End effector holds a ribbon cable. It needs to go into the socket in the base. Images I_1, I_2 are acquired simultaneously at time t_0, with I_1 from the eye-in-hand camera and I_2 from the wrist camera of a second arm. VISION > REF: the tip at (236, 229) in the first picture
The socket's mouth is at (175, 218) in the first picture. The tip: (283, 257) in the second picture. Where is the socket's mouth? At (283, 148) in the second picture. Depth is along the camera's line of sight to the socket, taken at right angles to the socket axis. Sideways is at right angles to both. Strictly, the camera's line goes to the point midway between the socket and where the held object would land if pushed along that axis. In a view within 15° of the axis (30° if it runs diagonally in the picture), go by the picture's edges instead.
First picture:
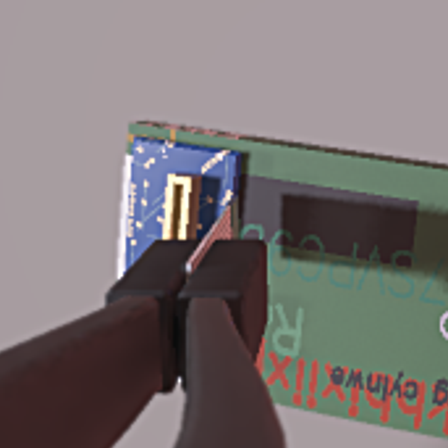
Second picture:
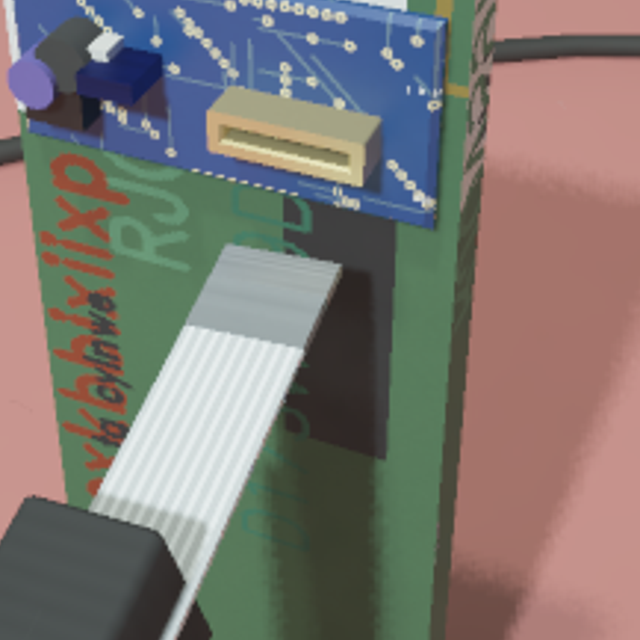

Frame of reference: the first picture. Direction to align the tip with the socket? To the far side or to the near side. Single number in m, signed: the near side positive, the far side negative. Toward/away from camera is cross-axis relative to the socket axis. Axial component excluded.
-0.011
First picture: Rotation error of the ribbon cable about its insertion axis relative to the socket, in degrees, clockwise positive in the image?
-6
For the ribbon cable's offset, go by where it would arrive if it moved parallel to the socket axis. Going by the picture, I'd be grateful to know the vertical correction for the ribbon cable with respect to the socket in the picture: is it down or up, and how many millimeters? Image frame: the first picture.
Up, 6 mm
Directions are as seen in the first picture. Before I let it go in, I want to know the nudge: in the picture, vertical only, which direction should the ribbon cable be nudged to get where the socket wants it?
Up
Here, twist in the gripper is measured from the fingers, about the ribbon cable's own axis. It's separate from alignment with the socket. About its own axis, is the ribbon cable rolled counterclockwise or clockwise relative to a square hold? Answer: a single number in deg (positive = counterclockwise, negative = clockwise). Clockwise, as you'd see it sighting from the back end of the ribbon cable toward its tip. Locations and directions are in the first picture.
0
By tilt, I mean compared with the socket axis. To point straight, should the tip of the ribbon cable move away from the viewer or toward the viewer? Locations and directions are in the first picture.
toward
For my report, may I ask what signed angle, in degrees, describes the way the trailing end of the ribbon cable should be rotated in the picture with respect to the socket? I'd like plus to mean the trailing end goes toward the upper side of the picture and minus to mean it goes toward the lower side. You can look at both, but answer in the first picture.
+7°
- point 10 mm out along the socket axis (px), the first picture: (151, 227)
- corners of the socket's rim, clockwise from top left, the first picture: (174, 184), (182, 185), (176, 252), (169, 251)
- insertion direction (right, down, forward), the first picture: [0.26, -0.08, 0.96]
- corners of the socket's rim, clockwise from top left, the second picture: (221, 126), (347, 155), (347, 169), (221, 140)
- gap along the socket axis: 0.000 m
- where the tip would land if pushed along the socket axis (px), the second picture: (285, 254)
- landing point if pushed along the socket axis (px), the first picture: (237, 229)
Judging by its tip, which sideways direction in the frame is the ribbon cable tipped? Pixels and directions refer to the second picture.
Left
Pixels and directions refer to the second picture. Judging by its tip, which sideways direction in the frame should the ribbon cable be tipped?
Right
